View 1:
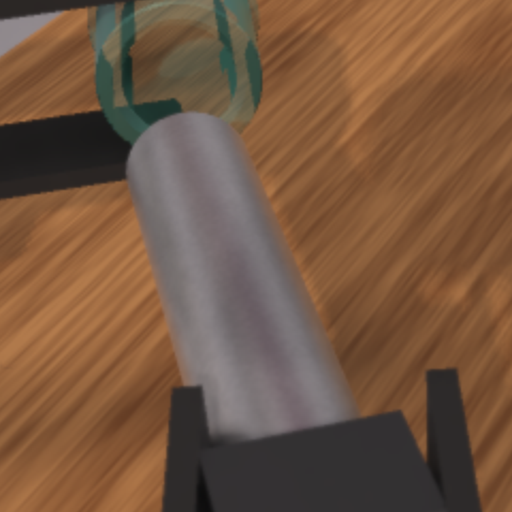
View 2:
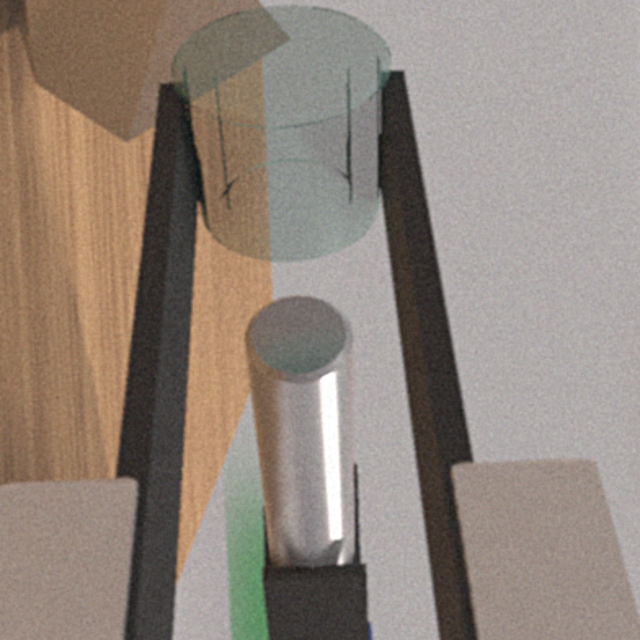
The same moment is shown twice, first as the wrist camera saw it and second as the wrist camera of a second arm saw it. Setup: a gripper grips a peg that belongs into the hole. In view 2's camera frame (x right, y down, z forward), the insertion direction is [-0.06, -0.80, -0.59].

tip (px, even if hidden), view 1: (187, 167)
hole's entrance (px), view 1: (179, 84)
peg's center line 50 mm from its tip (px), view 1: (254, 357)
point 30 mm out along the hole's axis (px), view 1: (188, 171)
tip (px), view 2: (298, 333)
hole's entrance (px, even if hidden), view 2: (289, 203)
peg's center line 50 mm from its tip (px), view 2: (307, 483)
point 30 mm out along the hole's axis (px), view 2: (298, 339)
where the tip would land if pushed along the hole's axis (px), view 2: (290, 203)
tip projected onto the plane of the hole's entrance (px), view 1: (179, 84)

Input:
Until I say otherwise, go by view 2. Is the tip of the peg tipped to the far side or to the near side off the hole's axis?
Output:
near side
